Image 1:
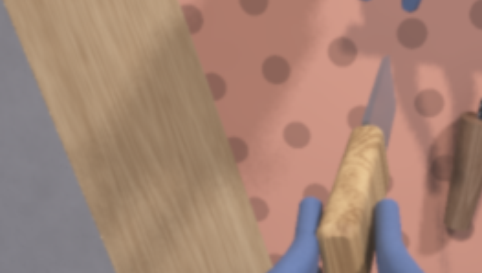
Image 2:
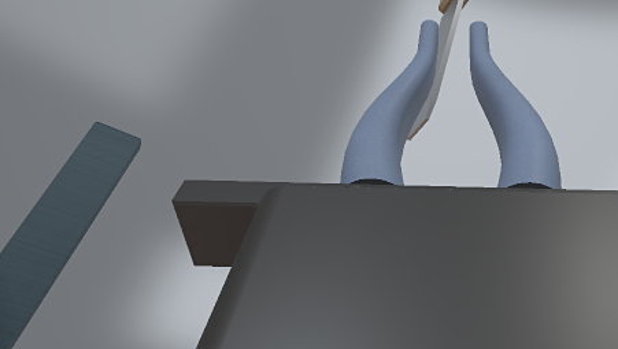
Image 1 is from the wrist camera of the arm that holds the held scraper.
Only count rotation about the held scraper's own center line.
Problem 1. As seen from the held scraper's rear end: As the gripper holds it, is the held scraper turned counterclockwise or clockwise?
Counterclockwise
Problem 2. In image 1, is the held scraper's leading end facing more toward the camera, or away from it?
Away
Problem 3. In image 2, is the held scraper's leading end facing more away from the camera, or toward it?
Toward
